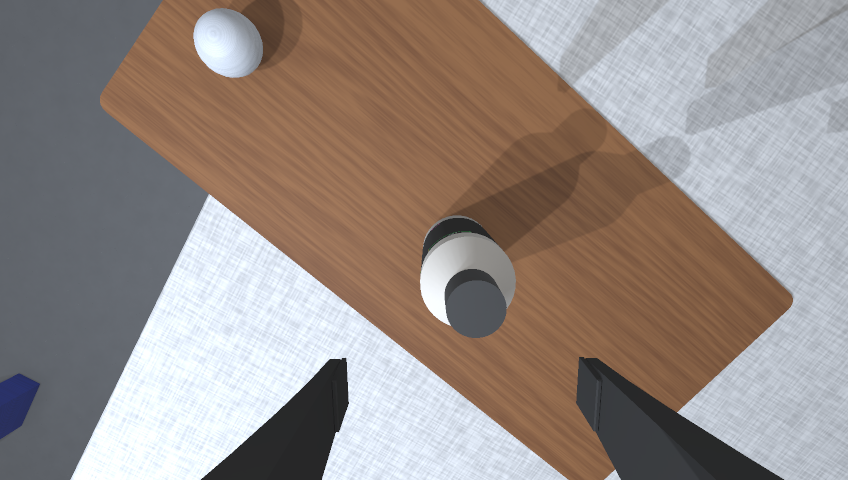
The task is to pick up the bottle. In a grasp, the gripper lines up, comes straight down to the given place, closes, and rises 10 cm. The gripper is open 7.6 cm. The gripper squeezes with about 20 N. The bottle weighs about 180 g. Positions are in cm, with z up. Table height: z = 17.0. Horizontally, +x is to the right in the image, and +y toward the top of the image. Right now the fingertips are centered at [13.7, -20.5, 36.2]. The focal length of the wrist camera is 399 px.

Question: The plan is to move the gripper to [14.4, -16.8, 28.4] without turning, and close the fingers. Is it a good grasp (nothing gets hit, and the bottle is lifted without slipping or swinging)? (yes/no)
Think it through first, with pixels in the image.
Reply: Open fingertips: [388, 233] and [538, 232]
Their height above the table: 11.4 cm
Way in: clear.
Between the pads: nothing. They close 0.8 cm to the side of it.
Answer: no
